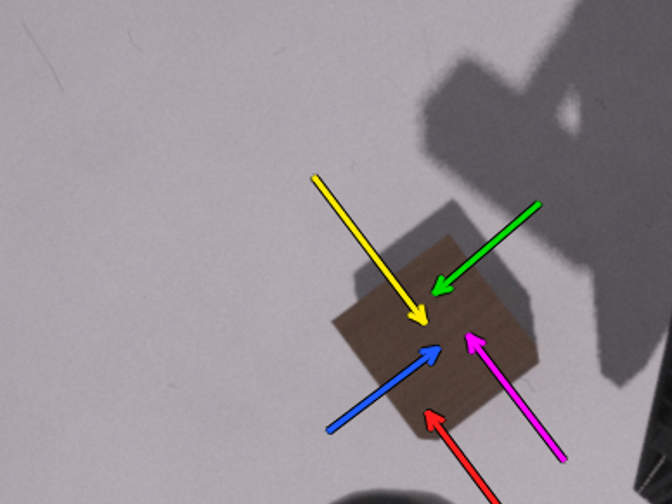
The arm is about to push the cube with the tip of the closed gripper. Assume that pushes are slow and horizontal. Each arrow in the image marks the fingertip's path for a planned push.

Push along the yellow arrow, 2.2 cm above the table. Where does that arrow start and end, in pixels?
From (314, 177) to (424, 321)

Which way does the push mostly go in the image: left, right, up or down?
down

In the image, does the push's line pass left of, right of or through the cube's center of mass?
Through it

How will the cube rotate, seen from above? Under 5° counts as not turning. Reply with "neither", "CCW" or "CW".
neither
